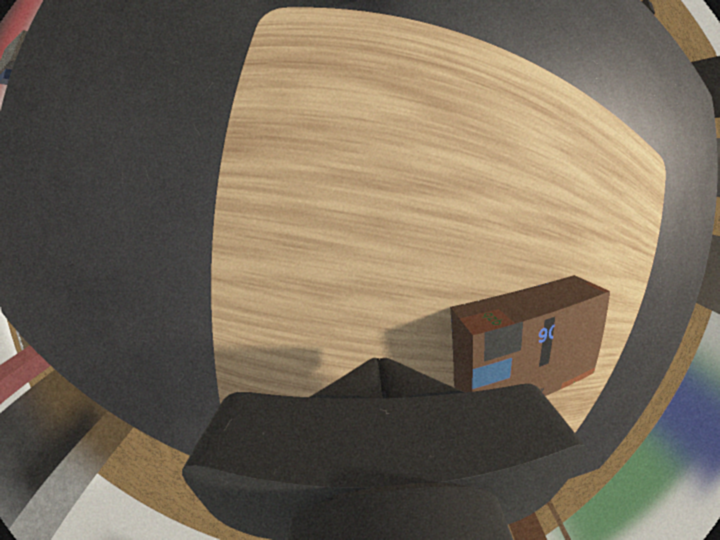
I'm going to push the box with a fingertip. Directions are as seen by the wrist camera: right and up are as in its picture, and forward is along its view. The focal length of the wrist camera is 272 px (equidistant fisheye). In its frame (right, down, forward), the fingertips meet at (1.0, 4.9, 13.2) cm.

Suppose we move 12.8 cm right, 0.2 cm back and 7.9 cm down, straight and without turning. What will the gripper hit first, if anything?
Nothing
